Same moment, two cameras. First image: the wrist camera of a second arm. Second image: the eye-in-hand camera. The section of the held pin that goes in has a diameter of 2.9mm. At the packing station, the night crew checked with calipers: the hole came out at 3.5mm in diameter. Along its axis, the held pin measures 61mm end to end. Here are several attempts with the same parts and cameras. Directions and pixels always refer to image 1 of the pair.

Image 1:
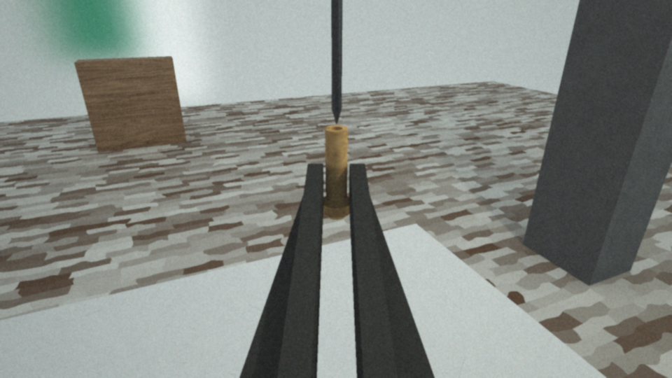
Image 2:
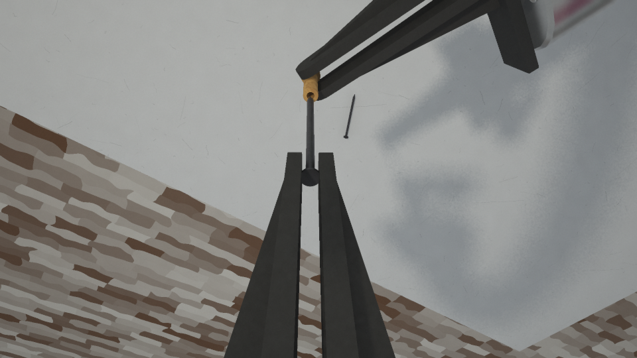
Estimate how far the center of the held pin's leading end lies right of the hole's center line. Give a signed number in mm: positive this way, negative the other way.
0.1
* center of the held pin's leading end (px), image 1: (336,123)
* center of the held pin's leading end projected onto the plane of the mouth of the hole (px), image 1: (336,128)

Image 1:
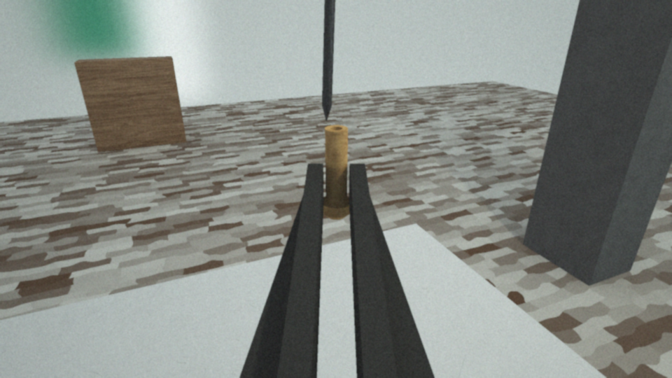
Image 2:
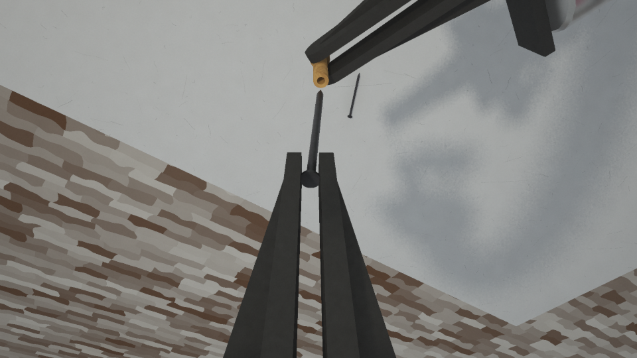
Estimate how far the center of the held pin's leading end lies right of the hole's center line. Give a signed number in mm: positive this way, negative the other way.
-2.9
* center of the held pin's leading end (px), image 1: (326,120)
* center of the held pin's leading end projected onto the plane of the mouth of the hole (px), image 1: (326,126)
